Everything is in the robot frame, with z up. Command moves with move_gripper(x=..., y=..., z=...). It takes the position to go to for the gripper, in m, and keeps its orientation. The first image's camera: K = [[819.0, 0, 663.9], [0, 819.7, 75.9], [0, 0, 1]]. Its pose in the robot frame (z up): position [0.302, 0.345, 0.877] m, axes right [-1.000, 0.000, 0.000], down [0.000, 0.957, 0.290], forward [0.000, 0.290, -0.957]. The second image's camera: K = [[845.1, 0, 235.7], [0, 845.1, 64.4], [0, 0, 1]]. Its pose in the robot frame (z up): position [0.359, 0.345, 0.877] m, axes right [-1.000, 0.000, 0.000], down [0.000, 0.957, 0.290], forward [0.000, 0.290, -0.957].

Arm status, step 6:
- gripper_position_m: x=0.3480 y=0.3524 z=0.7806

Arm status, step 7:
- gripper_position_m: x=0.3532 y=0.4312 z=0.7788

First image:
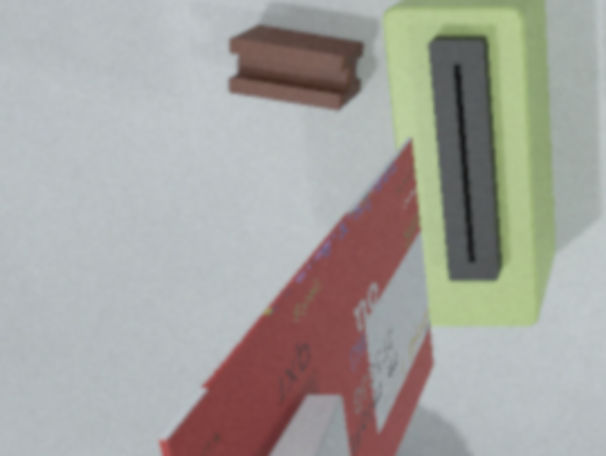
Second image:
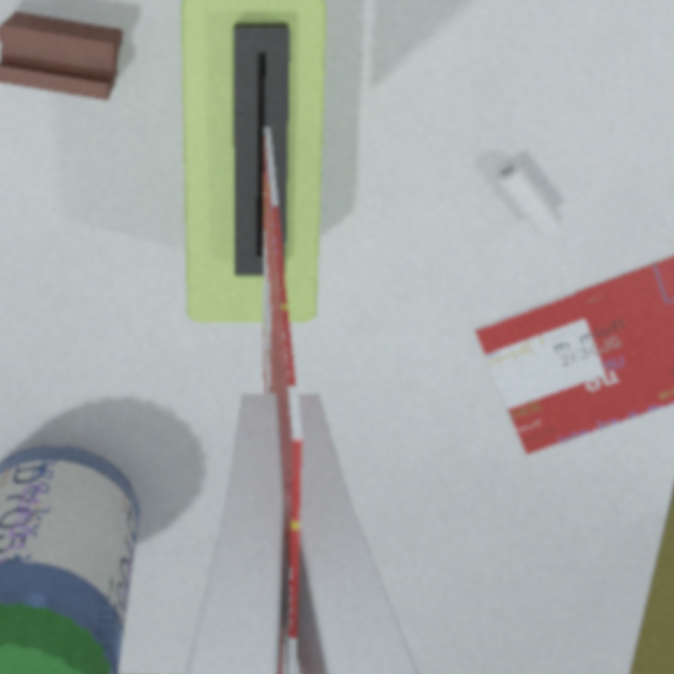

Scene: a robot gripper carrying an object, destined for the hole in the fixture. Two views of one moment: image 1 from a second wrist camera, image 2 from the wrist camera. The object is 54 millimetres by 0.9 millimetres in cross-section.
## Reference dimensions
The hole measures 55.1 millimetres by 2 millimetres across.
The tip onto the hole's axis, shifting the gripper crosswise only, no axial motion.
move_gripper(x=0.3532, y=0.4277, z=0.7788)
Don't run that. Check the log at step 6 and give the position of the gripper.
x=0.3480 y=0.3524 z=0.7806
